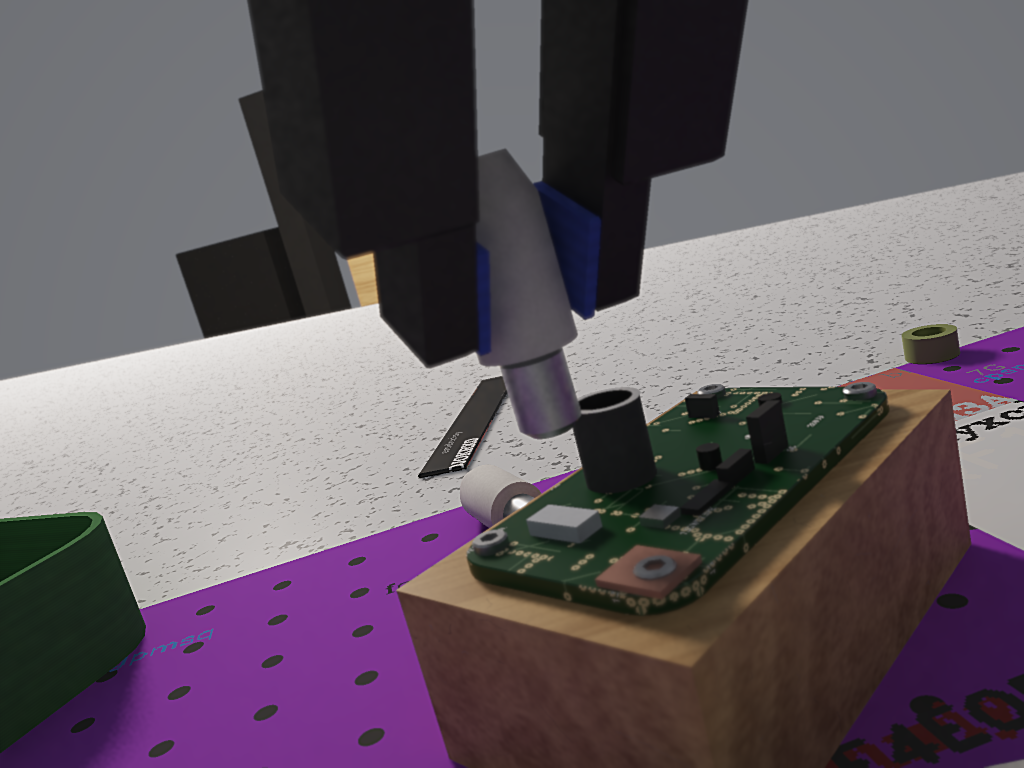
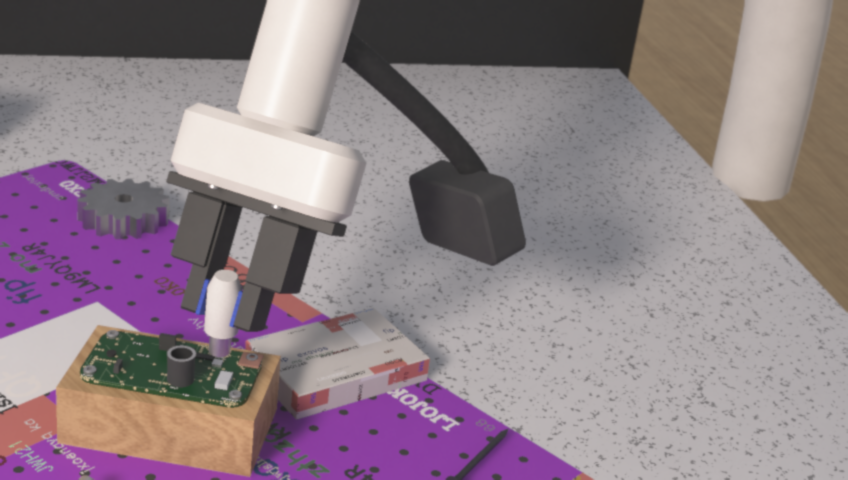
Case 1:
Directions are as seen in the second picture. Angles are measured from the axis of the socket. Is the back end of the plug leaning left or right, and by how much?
Right, 2°

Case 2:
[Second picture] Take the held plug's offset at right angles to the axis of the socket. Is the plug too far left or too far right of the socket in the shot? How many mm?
Right, 17.7 mm

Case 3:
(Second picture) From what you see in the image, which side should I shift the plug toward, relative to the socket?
The left

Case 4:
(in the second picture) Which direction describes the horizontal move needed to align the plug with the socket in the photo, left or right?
Left
